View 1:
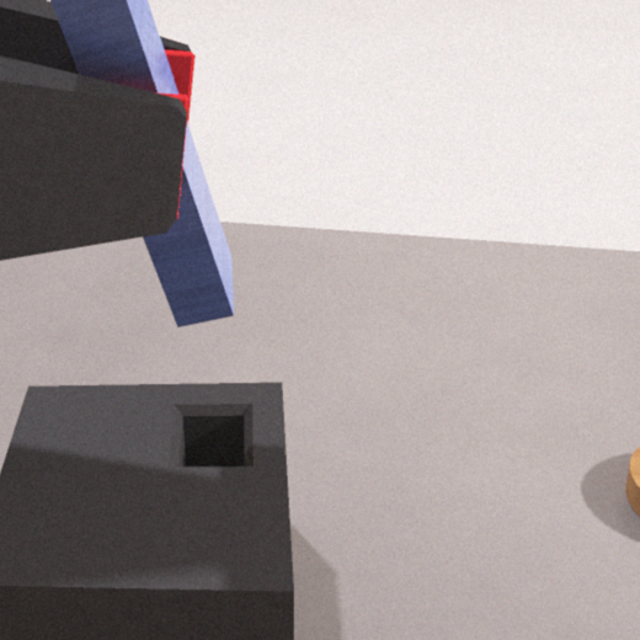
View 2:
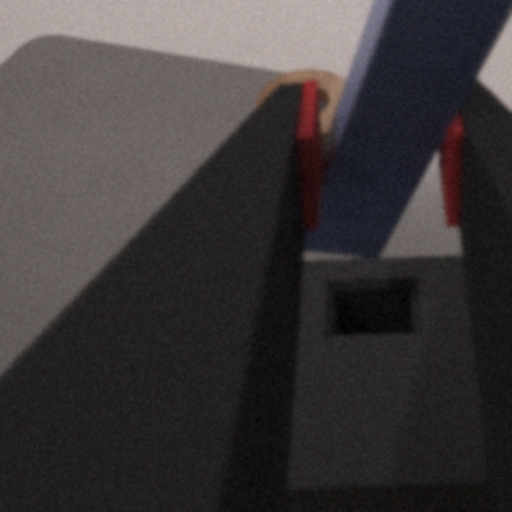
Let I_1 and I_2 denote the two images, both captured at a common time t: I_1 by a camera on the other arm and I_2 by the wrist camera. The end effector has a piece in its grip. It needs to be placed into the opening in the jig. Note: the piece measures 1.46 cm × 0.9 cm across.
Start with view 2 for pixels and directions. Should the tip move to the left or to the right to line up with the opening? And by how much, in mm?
Right, 5.5 mm
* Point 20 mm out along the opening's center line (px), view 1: (207, 328)
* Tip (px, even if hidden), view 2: (339, 234)
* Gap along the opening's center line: 23.1 mm
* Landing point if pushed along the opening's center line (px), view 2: (345, 308)
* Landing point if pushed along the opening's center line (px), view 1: (211, 416)
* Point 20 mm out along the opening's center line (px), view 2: (369, 243)
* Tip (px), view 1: (206, 295)
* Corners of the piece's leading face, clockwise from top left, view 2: (306, 212), (373, 220), (373, 256), (304, 248)
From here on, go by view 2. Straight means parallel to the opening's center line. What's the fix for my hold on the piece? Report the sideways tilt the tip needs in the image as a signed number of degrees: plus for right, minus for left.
14°
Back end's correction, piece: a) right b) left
b
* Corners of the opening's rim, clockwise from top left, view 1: (182, 408), (243, 408), (243, 461), (177, 461)
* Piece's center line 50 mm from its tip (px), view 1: (108, 20)
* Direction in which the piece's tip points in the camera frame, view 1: [0.35, 0.69, 0.63]
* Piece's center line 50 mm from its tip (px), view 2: (409, 74)
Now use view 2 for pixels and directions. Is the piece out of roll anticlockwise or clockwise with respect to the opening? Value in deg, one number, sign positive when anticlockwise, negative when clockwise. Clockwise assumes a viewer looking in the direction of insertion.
0
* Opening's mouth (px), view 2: (372, 306)
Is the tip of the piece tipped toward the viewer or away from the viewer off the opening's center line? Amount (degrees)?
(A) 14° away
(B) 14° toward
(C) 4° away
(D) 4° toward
A
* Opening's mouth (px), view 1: (211, 434)
